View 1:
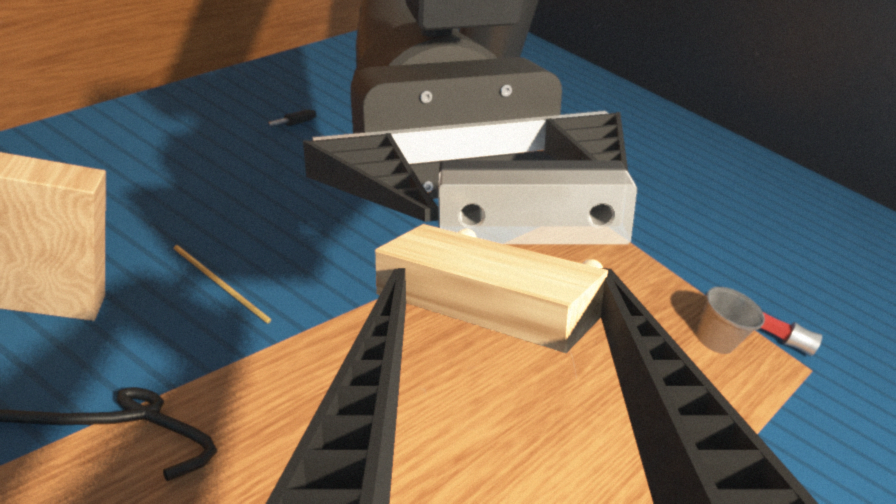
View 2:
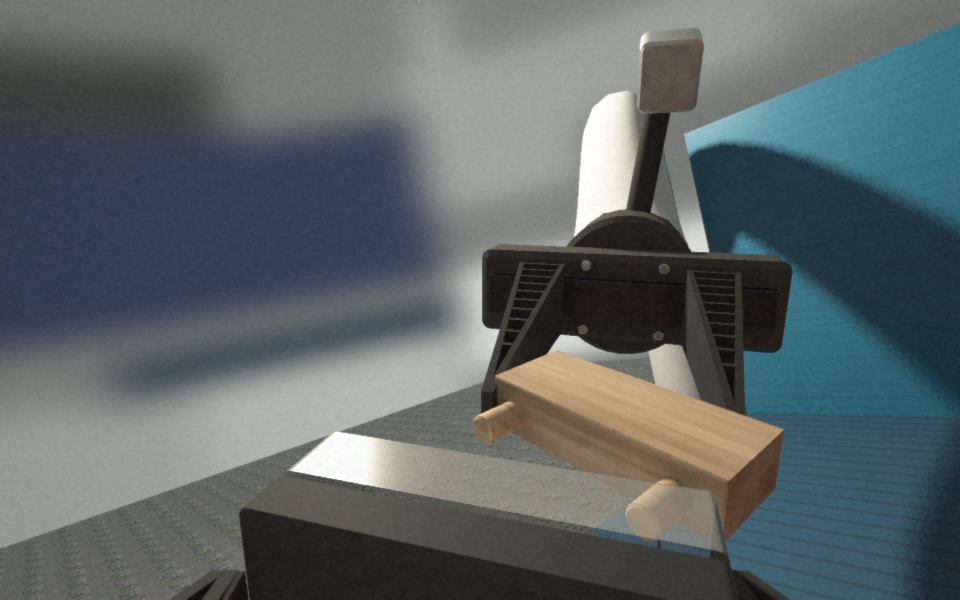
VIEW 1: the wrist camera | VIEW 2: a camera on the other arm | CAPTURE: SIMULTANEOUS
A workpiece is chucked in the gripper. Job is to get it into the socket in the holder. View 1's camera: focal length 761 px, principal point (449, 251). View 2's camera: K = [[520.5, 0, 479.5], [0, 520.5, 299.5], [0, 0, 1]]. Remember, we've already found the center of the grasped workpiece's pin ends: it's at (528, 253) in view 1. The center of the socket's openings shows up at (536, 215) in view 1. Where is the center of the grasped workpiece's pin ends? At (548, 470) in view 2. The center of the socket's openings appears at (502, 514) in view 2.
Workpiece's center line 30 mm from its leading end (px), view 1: (477, 290)
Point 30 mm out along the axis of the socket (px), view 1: (546, 258)
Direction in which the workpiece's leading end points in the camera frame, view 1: [0.53, -0.33, 0.78]
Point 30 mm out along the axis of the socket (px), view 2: (536, 430)
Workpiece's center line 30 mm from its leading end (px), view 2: (635, 417)
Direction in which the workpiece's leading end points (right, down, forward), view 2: [-0.76, 0.21, -0.62]
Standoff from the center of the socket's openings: 20.3 mm
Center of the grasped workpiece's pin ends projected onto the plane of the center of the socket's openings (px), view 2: (528, 537)
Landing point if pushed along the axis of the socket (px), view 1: (522, 225)
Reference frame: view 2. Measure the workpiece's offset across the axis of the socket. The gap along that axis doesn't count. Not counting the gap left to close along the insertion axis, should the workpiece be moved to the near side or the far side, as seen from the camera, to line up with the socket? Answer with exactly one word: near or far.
near
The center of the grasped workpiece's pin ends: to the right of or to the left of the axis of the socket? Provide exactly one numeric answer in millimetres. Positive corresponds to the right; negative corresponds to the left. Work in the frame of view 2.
5.1
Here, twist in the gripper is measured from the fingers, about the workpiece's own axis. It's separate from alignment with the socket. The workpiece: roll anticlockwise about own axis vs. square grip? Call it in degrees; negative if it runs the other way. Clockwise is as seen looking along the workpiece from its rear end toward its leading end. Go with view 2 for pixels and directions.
-1
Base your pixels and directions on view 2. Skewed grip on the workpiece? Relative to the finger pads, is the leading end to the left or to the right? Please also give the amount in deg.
Left, 32°
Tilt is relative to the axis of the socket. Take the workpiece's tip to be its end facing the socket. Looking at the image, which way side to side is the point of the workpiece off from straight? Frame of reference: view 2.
Left
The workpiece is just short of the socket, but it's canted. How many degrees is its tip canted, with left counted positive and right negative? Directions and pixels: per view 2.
+30°
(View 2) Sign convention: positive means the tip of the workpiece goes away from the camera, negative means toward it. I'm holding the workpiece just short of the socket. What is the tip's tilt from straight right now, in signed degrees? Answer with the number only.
13
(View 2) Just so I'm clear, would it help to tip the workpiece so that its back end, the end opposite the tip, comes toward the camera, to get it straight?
No
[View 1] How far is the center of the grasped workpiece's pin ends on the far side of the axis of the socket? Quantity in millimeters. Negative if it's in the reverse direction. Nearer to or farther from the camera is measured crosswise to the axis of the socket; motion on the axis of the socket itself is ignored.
2.1
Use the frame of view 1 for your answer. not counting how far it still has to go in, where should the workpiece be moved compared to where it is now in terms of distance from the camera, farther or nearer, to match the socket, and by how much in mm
nearer, 2.1 mm
